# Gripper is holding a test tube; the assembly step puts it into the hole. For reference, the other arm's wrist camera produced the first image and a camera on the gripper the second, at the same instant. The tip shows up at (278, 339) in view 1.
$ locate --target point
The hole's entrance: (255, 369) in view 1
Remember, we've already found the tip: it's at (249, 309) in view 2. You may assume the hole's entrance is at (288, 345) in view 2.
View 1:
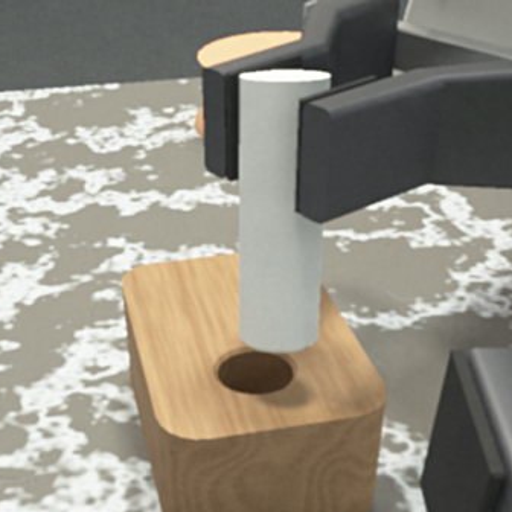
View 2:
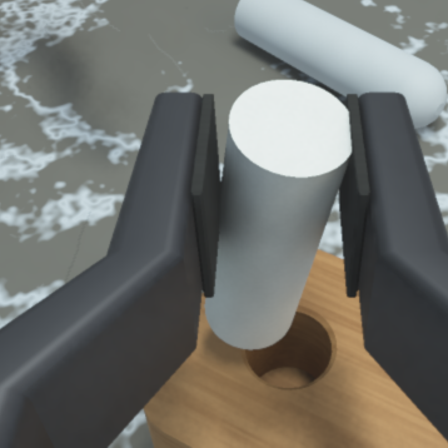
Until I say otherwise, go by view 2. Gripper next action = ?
Swing the test tube's upper end 8.0 deg left and 7.8 deg away from the camera, pivoting on its tip. Move the test tube 8.0 mm right and 0.5 mm towards the camera. Then guide it straight in.
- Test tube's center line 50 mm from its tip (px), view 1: (283, 107)
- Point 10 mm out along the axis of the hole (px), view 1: (255, 334)
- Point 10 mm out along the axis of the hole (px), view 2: (289, 318)
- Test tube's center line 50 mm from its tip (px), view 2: (286, 152)
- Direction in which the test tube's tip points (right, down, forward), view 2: [-0.14, 0.63, 0.76]
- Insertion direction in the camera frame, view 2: [0.00, 0.73, 0.68]
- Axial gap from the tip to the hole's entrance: 12.8 mm
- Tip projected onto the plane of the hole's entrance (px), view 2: (250, 343)
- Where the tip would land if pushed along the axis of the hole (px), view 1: (277, 384)
